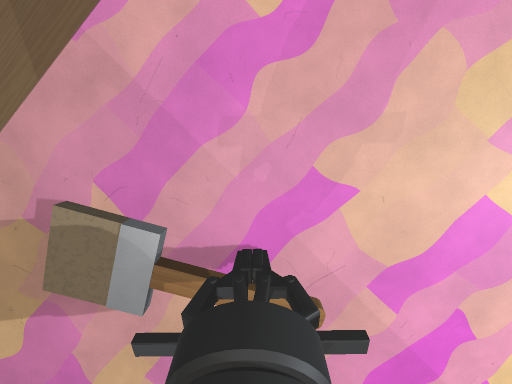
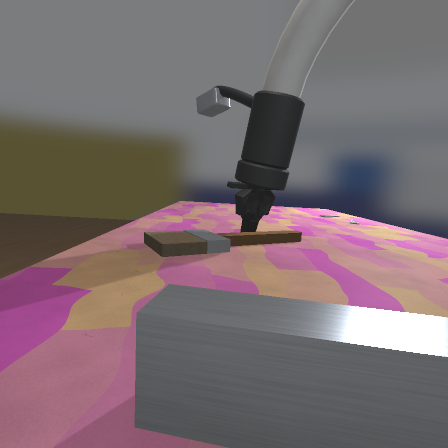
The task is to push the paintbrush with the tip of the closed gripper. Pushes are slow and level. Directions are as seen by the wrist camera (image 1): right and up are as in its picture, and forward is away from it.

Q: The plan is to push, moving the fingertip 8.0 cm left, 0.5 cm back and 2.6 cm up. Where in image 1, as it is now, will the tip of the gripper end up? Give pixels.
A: (134, 219)

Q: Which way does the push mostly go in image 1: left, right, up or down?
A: left

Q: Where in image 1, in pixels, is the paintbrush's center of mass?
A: (154, 271)

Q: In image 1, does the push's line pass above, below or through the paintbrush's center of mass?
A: Above it

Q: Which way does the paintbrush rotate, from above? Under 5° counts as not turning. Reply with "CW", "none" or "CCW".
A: CCW
